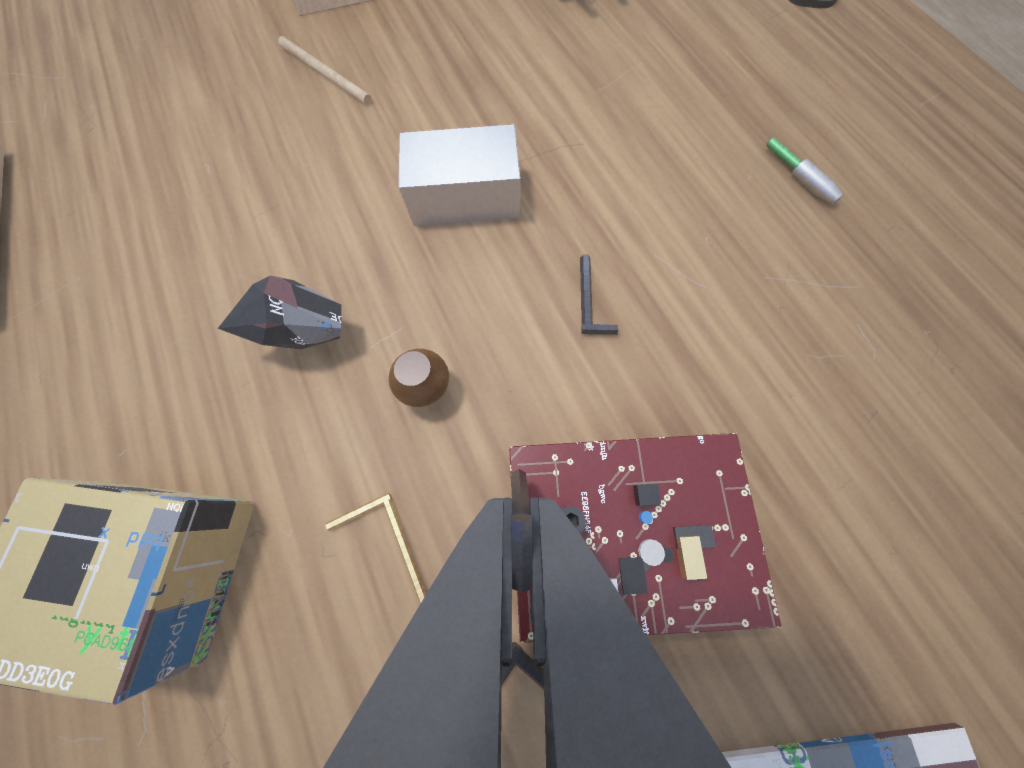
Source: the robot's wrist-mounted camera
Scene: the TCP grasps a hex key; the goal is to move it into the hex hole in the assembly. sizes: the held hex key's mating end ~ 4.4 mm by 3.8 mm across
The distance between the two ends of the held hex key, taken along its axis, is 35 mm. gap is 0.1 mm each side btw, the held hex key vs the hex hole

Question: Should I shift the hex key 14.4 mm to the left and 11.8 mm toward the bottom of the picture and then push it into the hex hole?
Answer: No. That move goes the wrong way. Tilt the hex key's back end 22° toward the top of the picture, pivoting on its tip. Turn it 3° anticlockwise, as seen from its back end. Move the hex key 14.4 mm to the right and 11.8 mm toward the bottom of the picture. Then push it straight in.
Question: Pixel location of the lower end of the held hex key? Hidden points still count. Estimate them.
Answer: (519, 476)
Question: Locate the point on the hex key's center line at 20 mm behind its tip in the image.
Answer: (520, 503)
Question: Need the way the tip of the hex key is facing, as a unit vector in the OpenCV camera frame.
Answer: [0.00, -0.08, 1.00]
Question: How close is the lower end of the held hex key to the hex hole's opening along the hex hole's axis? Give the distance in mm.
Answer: Can't tell exactly from nearly end-on: probably 0 to 11 mm. A side view would help.
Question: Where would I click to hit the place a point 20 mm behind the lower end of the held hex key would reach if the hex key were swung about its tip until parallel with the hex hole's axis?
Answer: (518, 469)
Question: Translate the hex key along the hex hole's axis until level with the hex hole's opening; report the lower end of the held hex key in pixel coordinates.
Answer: (519, 477)
